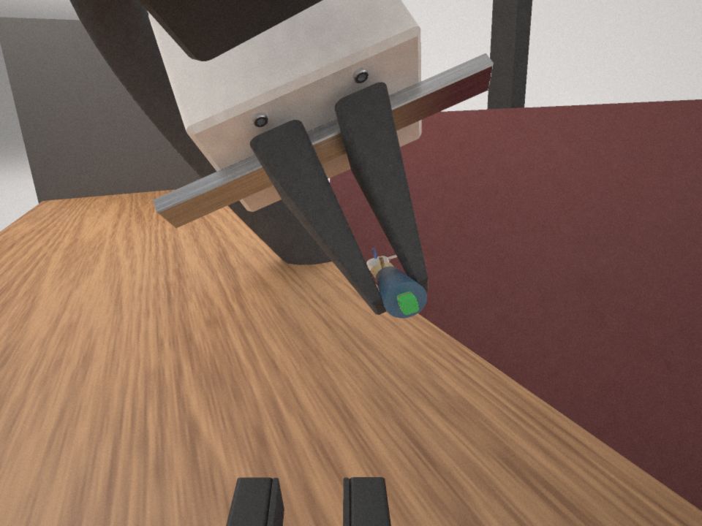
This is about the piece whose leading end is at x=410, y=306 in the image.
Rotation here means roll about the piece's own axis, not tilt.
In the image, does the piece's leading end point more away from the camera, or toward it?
toward
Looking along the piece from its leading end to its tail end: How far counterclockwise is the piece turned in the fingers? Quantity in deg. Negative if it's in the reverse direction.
-8
